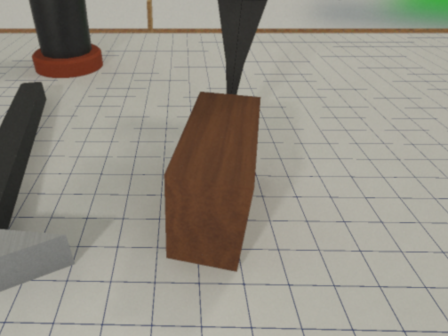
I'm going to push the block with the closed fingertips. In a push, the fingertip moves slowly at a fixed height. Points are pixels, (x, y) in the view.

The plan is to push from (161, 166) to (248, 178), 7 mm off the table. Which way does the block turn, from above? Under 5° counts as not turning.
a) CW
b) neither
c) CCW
a
